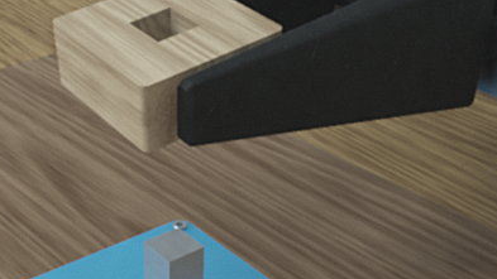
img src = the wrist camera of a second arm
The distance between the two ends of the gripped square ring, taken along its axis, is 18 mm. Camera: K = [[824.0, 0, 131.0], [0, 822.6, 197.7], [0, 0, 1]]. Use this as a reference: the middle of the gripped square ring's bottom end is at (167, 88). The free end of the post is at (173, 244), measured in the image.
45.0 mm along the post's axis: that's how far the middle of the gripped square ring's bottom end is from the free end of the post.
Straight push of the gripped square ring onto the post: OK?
No. Swing the gripped square ring's back end 2° right and 8° away from the camera, pivoting on its lower end. Shift the gripped square ring 1.8 mm right and 6.2 mm toward the camera. Then guide it straight on.
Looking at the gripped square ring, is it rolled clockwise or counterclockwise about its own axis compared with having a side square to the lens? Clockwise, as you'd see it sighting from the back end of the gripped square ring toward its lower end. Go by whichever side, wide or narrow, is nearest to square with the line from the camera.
counterclockwise
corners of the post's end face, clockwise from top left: (143, 241), (178, 227), (204, 246), (169, 262)
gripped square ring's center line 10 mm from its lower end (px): (165, 54)
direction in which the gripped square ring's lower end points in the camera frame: [0.07, 0.77, 0.64]
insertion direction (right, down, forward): [0.02, 0.85, 0.52]
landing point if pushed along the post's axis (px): (167, 231)
